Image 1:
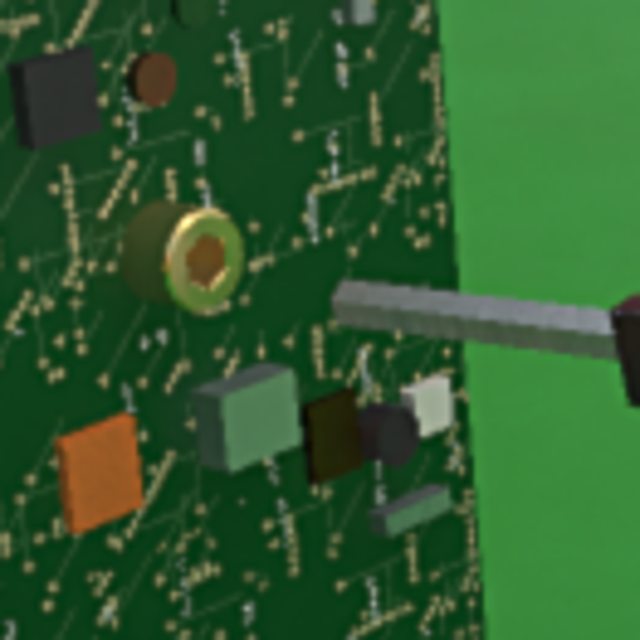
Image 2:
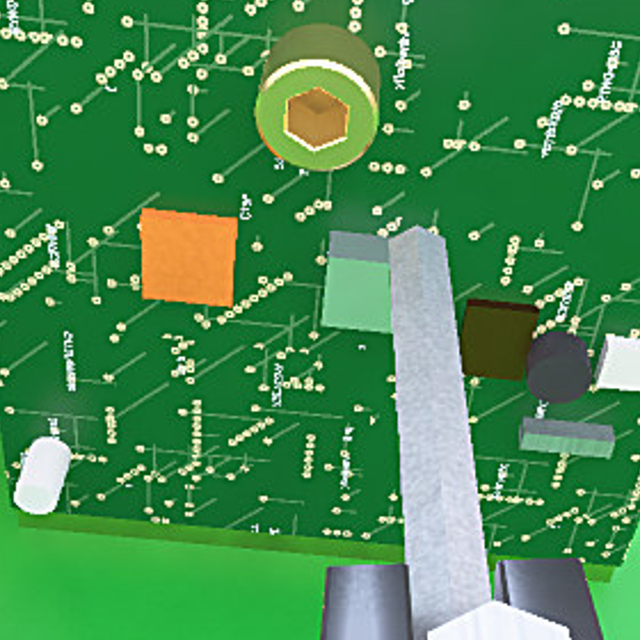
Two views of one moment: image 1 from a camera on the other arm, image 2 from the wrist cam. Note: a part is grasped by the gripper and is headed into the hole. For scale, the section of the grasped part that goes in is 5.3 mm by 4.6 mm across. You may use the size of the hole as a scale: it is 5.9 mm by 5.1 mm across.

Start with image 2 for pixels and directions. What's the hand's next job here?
Swing the part's back end 3 deg left and 4 deg farther from the camera, pivoting on its tip. Turn it 8 deg clockwise, as seen from its back end. Shift the part 9.2 mm left and 5.9 mm closer to the camera. Then push it straight in.
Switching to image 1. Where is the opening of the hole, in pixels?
(206, 261)
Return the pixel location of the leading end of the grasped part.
(347, 302)
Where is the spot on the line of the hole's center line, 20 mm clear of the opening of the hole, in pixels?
(342, 292)
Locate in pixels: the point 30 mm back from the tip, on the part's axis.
(572, 330)
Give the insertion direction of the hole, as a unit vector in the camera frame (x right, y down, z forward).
[-0.69, -0.17, 0.70]
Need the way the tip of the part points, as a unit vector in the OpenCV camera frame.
[-0.71, -0.10, 0.69]
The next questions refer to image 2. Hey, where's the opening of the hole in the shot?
(316, 119)
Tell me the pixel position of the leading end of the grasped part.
(416, 251)
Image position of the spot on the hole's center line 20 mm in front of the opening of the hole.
(298, 252)
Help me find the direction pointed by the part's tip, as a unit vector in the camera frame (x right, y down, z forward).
[-0.02, -0.62, 0.78]
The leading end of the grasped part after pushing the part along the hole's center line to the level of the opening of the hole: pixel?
(416, 185)
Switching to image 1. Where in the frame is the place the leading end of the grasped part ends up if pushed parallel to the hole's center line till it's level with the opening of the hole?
(279, 287)
